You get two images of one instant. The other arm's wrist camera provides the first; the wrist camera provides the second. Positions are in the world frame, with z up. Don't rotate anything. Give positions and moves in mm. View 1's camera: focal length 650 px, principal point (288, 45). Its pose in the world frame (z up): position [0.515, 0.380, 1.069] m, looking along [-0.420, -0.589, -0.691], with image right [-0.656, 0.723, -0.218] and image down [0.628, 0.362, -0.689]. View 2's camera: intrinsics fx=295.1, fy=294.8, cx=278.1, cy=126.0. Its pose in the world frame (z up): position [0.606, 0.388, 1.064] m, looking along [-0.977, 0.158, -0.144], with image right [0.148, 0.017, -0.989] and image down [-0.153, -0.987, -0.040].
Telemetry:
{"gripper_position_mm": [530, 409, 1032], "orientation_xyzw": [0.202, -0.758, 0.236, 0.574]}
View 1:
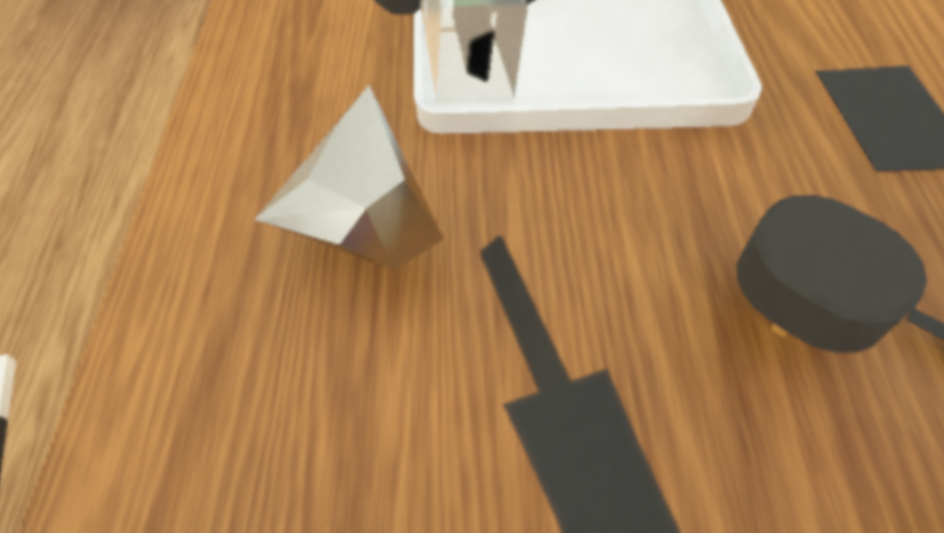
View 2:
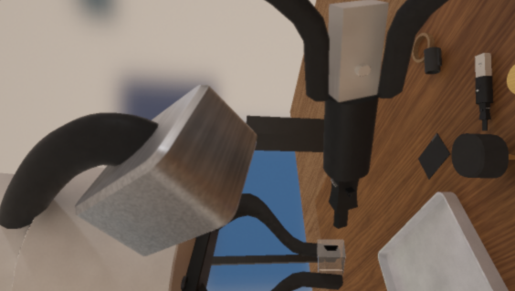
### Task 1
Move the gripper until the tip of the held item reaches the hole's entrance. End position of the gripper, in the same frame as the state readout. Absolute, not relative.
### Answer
[512, 397, 1030]
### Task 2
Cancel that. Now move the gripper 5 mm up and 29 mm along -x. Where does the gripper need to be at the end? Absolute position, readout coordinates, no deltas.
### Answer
[501, 409, 1037]
